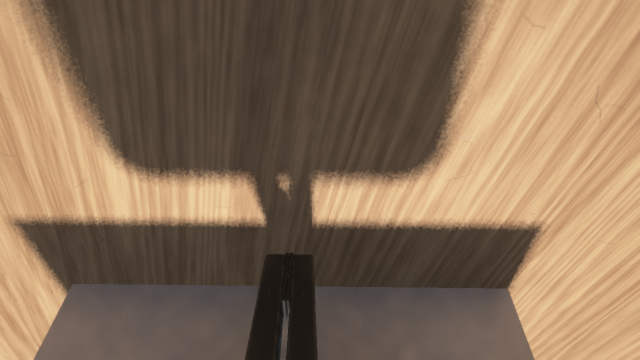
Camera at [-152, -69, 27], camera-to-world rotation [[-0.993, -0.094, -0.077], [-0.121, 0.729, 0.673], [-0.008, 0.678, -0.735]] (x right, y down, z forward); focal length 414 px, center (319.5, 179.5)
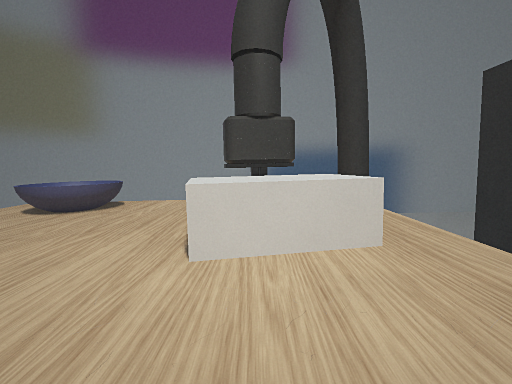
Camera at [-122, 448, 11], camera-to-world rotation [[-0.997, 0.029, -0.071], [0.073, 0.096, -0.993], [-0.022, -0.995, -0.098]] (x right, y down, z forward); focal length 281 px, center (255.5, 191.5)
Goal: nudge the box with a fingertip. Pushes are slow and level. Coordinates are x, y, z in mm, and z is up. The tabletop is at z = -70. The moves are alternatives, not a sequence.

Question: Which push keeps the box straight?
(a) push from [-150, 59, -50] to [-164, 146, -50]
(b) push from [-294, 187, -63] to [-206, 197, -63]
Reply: (a)

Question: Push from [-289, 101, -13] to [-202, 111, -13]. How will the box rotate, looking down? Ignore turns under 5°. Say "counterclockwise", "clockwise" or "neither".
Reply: counterclockwise

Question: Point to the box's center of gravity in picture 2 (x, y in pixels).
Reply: [274, 207]
